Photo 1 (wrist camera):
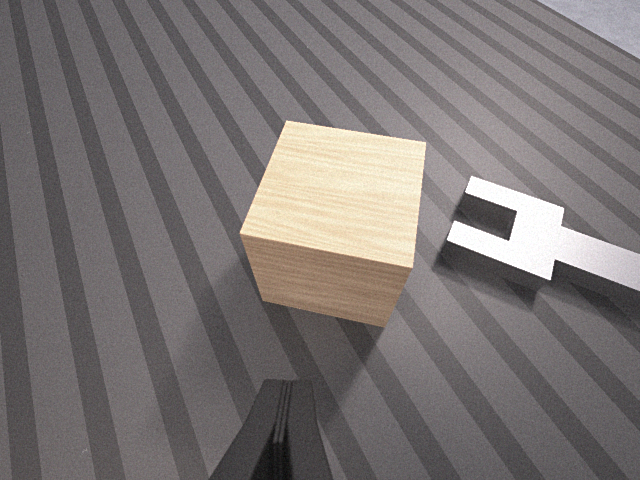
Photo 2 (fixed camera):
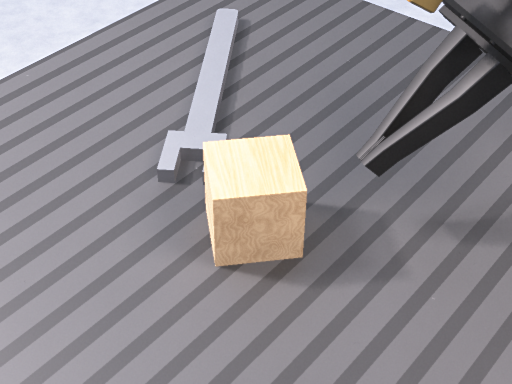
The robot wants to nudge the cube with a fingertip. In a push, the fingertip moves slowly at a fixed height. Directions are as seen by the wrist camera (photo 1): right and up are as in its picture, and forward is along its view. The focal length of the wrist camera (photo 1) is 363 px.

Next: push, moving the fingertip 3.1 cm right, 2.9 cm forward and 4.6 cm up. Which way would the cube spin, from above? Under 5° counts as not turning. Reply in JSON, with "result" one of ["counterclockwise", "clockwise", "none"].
{"result": "counterclockwise"}

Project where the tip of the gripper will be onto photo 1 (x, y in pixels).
(375, 252)

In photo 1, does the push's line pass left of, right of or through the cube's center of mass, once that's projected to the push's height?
Right of it
